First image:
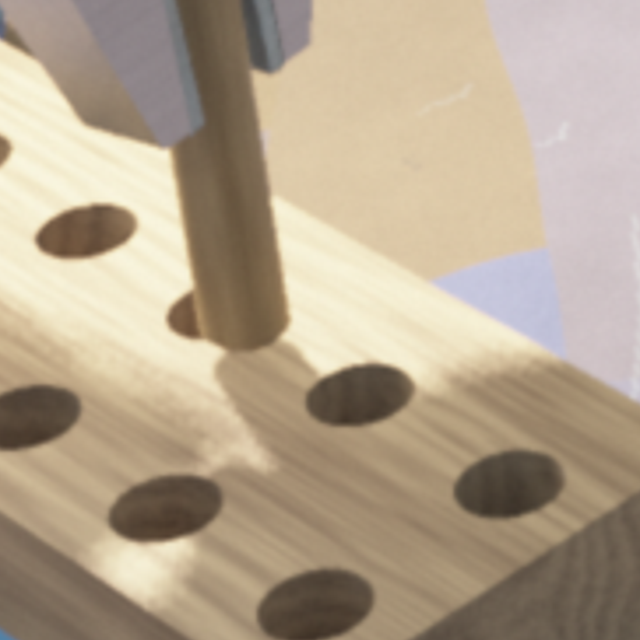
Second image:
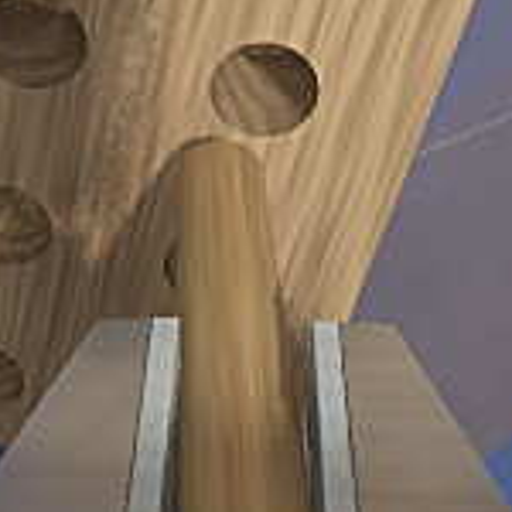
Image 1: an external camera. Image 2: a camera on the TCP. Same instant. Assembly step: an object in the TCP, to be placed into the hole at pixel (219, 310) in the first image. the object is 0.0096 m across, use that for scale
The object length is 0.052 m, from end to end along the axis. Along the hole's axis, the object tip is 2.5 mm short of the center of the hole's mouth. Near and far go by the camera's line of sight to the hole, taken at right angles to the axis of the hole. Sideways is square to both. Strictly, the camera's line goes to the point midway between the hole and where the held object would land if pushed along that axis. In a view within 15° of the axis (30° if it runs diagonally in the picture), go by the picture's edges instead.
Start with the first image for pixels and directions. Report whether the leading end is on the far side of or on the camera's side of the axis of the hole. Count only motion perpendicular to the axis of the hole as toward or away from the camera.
camera's side
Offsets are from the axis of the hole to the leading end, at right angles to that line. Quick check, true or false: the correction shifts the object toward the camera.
False
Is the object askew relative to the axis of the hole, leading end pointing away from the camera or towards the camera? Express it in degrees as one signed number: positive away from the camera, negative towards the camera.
-3
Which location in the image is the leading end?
(247, 334)
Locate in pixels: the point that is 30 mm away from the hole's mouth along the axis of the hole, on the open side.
(164, 85)
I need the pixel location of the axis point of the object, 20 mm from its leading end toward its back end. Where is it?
(221, 178)
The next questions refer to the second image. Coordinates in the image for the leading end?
(219, 170)
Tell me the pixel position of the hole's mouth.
(264, 90)
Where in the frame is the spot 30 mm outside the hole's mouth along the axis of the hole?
(266, 280)
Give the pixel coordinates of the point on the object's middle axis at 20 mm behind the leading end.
(228, 297)
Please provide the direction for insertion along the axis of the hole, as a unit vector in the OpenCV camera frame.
[0.02, -0.48, 0.88]
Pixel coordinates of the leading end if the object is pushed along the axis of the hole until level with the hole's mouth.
(219, 157)
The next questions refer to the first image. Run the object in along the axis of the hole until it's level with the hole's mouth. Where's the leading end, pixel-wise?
(251, 353)
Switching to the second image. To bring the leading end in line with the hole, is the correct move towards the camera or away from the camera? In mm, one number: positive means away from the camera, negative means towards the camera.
-9
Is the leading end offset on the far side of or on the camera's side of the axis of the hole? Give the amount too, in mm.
9 mm to the far side
